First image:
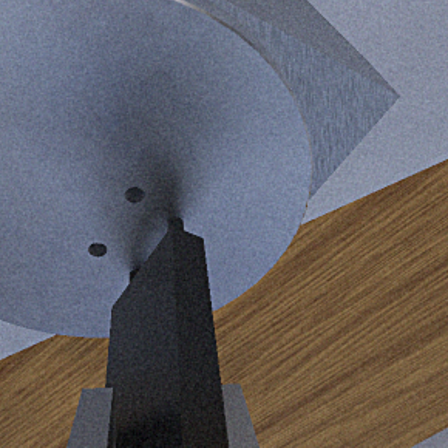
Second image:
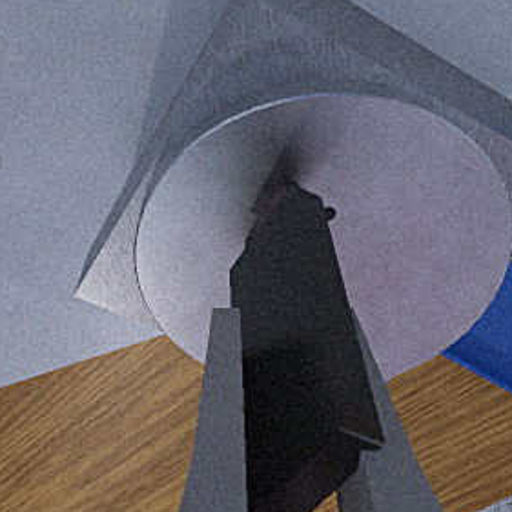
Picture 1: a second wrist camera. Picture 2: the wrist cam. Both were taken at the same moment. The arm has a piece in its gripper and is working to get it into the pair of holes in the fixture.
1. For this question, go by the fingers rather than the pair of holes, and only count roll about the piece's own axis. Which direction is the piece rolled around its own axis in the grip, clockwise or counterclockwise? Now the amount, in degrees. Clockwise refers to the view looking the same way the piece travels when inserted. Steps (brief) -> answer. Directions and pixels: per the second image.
Across its tip, its midline runs from [265, 212] to [278, 218]
Square in the fingers, that would run from [264, 215] to [279, 215]
So it's rolled about 29° clockwise
Final answer: clockwise, 29 degrees
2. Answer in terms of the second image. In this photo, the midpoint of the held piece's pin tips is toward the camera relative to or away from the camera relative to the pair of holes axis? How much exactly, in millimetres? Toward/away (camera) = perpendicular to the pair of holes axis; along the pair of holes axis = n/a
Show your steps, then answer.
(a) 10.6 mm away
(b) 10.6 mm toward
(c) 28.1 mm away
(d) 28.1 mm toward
The second image: tip at [271, 215], pair of holes at [306, 240]
The first image: tip at [155, 248], pair of holes at [115, 223]
Let g be the gap along the axis, d the offset away from the second image's camera, and s the offset to the right in the second image
s ≈ -8.5 mm
In the second image it looks -8.4 mm out along the axis: 0.63 g + 0.78 d + 0.03 s = -8.4
In the first image it looks 5.6 mm out along the axis: 0.69 g - 0.69 d + 0.21 s = 5.6
Solving: g = 0.1 mm, d = -10.6 mm
Final answer: b
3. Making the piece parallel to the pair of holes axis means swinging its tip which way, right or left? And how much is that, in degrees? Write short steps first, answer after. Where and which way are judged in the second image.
Tip at [271, 215]
50 mm back along its center line: [289, 360]
If it were straight, that would be at [289, 360]
The difference has a component of 0.0 px right
At about 4.89 px/mm, that's 0.0 / 4.89 = 0.0 mm
Its rear end leans asin(0.0 / 50) = 0° that way
Final answer: 0 degrees
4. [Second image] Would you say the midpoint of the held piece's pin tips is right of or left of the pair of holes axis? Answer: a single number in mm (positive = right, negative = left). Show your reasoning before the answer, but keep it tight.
Tip at [271, 215], pair of holes at [306, 240]
Gap along the axis ≈ 0.2 mm
Pushed straight in, it lands at [271, 215]
Its miss has a component of 30.0 px left
Scale that way ≈ 3.52 px/mm
Offset = 30.0 / 3.52 = 8.5 mm
Final answer: -8.5
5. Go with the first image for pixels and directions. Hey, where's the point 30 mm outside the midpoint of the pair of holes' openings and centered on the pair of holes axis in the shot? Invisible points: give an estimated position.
[106, 327]
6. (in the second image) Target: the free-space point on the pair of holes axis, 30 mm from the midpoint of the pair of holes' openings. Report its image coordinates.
[321, 318]
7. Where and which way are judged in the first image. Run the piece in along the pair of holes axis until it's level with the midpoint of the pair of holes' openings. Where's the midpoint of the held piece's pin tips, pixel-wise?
[155, 247]
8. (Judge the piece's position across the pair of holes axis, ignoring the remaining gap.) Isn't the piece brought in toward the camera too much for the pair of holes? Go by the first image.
No
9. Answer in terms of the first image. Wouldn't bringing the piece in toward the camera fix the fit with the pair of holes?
Yes
